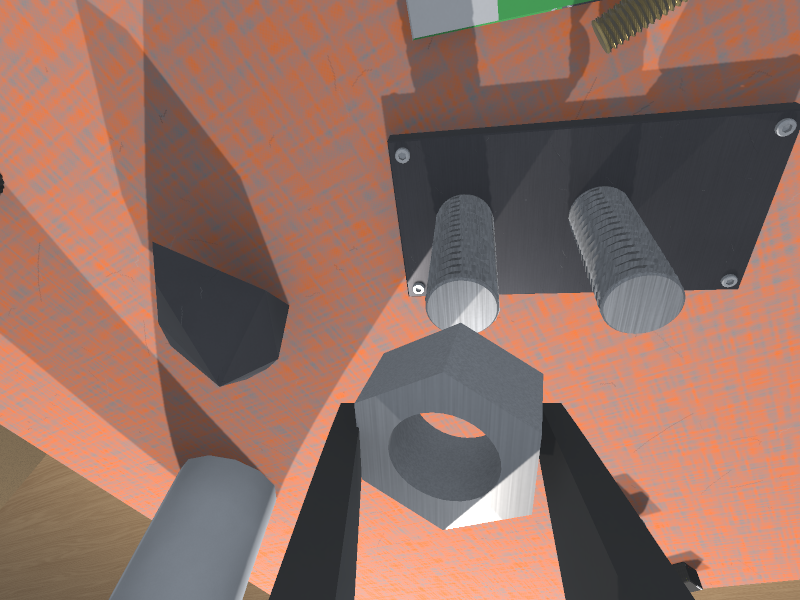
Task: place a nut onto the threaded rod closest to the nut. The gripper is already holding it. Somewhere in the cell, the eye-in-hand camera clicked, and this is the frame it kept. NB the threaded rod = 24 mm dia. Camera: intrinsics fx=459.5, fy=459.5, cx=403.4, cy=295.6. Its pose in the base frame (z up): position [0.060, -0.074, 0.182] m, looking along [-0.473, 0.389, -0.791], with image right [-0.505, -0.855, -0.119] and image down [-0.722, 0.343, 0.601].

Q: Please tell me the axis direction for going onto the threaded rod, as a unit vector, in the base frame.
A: [0.00, 0.00, -1.00]
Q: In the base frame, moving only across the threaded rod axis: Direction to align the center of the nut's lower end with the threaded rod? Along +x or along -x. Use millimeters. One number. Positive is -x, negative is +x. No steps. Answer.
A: 0.0
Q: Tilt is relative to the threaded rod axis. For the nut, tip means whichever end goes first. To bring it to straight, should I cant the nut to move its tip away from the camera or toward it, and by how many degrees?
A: Tip toward the camera, 11°
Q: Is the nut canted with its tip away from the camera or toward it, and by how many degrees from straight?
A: Tip away from the camera, 11°
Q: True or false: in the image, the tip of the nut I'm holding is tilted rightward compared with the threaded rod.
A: True
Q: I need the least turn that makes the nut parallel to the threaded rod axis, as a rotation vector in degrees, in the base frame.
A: [3, -14, 0]
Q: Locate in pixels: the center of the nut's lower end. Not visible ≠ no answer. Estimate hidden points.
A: (459, 399)
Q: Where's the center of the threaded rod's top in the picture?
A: (461, 309)
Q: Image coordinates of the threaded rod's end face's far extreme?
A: (461, 334)
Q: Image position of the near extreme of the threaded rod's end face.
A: (462, 280)
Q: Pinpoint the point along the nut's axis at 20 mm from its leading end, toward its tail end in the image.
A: (443, 457)
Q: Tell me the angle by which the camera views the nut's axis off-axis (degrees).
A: 39 deg
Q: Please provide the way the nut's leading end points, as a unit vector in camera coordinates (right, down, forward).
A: [0.28, -0.43, 0.86]
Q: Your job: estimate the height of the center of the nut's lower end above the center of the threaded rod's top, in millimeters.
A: 36.5 mm
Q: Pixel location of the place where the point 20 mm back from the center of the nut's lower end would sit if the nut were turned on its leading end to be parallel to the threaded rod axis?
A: (457, 471)
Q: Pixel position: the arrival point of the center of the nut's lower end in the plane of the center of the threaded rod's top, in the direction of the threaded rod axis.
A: (462, 308)
